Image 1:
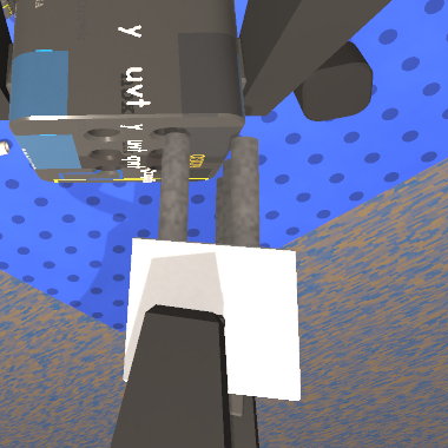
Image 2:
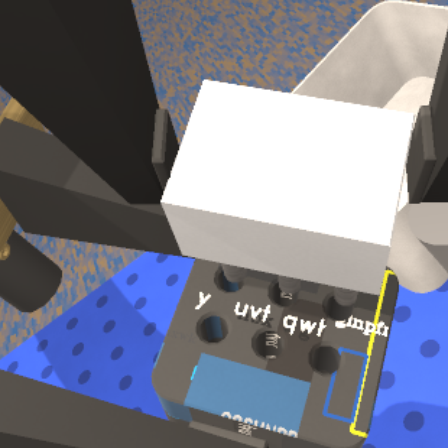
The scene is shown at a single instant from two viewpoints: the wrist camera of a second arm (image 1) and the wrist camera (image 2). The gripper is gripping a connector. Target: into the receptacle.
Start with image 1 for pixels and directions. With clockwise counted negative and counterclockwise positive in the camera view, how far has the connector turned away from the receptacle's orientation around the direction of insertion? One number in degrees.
+2°
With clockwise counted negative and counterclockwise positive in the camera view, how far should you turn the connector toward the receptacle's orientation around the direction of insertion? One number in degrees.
-2°
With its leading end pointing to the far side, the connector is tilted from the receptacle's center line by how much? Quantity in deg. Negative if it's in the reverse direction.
3
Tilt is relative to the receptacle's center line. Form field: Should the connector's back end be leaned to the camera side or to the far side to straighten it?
The back end should be leaned 3° to the far side.
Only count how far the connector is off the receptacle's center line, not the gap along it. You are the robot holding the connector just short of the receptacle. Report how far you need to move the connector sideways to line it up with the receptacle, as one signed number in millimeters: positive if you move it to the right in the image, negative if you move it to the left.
-13.6 mm
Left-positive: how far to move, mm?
13.6 mm
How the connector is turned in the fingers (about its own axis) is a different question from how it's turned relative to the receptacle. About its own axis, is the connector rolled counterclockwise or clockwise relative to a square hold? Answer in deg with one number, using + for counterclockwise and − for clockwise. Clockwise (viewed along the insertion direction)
-13
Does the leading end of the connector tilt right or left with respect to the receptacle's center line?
Right
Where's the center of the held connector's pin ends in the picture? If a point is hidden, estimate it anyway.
(204, 160)
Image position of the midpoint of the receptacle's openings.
(136, 154)
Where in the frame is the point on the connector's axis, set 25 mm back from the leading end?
(201, 289)
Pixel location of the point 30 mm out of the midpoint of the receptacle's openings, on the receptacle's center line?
(139, 310)
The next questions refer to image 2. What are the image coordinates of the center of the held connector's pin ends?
(296, 258)
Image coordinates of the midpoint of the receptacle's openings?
(277, 316)
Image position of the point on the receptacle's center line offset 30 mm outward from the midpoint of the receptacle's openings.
(279, 246)
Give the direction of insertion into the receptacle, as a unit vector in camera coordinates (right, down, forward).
[0.00, 0.51, 0.86]
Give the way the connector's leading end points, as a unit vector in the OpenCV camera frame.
[0.06, 0.44, 0.89]
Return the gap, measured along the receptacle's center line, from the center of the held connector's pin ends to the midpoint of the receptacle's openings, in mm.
1.4 mm
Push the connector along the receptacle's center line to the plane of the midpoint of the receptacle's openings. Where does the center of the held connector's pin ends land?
(295, 261)
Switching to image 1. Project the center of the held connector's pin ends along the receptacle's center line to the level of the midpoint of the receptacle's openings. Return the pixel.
(204, 154)
